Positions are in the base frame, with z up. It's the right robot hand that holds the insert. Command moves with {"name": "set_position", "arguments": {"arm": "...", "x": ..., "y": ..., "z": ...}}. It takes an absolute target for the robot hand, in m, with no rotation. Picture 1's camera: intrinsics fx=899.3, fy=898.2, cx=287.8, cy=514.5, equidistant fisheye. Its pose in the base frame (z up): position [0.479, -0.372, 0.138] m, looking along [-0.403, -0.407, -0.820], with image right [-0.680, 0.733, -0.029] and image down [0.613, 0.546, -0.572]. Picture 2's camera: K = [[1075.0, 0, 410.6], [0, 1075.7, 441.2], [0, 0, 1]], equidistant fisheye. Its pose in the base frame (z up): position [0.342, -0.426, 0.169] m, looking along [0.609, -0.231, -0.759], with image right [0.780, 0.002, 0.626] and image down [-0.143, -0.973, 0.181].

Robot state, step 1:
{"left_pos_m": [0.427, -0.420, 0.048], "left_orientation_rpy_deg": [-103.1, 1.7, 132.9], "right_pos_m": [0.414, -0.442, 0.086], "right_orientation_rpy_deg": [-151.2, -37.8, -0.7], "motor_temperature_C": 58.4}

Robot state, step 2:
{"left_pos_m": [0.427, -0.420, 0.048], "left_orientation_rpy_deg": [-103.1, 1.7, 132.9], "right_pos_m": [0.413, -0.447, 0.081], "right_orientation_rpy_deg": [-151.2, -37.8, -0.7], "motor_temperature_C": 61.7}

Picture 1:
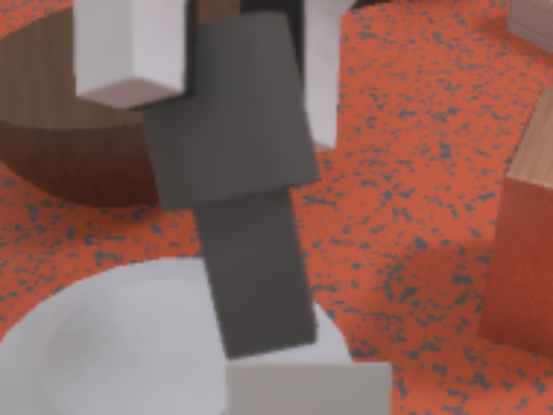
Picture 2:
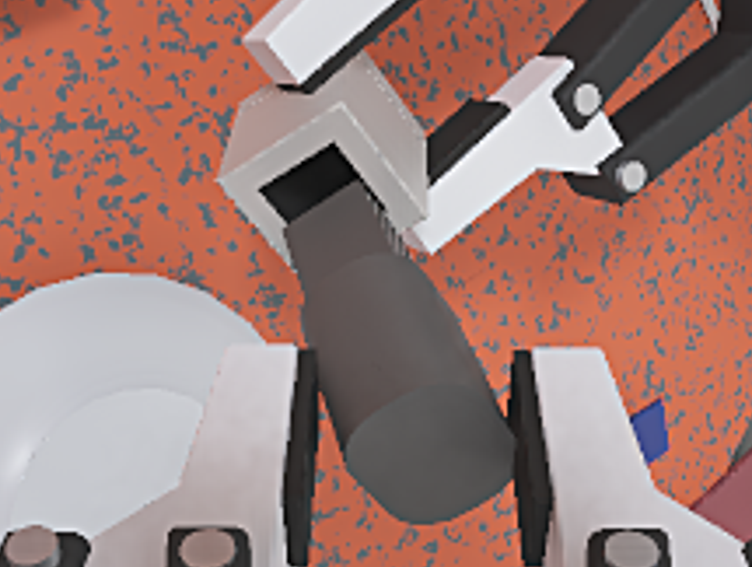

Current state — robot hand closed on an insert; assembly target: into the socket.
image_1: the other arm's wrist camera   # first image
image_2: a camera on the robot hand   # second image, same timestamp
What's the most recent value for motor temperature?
61.7 C

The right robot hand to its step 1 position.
{"name": "set_position", "arguments": {"arm": "right", "x": 0.414, "y": -0.442, "z": 0.086}}

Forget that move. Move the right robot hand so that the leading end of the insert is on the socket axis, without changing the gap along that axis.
{"name": "set_position", "arguments": {"arm": "right", "x": 0.410, "y": -0.444, "z": 0.081}}
